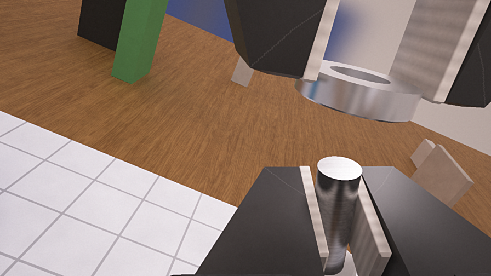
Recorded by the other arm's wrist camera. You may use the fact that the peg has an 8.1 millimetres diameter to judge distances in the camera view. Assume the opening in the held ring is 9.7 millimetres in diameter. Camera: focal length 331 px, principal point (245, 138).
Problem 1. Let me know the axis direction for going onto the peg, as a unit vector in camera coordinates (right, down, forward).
[0.00, 0.89, 0.46]
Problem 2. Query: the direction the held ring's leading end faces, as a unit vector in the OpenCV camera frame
[-0.20, 0.90, 0.38]
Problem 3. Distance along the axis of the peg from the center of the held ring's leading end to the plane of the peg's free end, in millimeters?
13.9 mm
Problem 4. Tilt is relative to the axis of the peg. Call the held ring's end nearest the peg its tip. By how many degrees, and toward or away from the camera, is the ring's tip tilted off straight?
8 degrees, toward the camera.
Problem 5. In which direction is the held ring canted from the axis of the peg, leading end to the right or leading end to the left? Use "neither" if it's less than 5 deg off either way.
Left
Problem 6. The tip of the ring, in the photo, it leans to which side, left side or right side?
left
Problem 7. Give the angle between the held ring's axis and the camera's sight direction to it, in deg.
78
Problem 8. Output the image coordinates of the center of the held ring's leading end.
(350, 100)
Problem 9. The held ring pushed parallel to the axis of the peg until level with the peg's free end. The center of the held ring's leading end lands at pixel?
(339, 171)
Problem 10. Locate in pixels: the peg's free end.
(339, 167)
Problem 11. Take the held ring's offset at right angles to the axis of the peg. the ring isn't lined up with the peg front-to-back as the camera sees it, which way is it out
forward, toward the camera
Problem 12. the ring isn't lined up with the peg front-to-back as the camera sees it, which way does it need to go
back, away from the camera
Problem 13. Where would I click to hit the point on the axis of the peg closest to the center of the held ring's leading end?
(350, 97)
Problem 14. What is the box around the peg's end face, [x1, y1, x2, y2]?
[317, 156, 361, 179]
